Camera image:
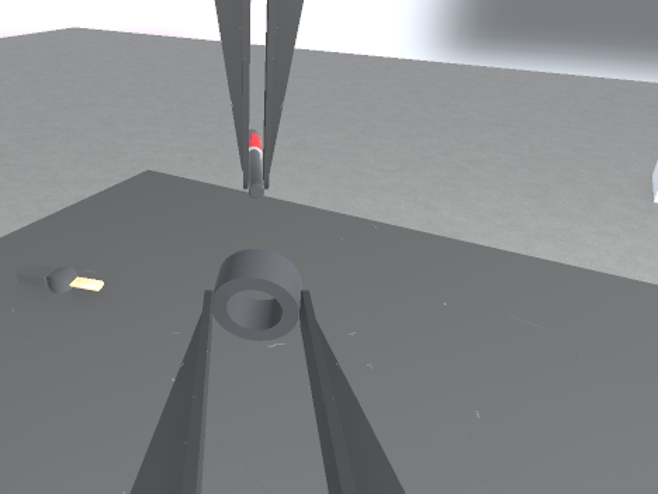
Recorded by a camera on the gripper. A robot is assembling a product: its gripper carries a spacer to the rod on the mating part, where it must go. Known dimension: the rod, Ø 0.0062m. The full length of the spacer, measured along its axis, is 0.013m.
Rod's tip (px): [256, 191]
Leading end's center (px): [259, 280]
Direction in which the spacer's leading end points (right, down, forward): [0.17, -0.62, 0.76]
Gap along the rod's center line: 52.4 mm
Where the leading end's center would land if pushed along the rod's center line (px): [255, 217]
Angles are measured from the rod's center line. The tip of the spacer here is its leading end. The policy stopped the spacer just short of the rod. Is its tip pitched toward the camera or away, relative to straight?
Its tip is pitched toward the camera.
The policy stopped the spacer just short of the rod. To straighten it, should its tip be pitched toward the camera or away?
Its tip should be pitched away from the camera.
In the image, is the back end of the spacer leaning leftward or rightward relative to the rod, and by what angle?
Leftward, 10°
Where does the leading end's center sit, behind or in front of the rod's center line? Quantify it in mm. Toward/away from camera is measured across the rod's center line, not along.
Behind, 10.6 mm
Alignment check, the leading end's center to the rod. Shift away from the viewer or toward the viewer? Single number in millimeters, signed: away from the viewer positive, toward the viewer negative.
-10.6
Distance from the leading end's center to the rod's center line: 10.6 mm
